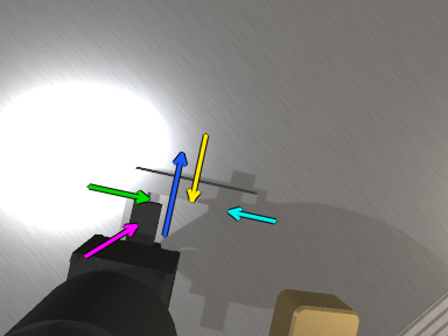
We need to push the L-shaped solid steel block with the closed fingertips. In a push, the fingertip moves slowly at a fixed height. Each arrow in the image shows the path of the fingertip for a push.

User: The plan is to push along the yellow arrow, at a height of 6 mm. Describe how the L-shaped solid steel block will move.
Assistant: It slides, and turns clockwise by about 20° (seen from above).
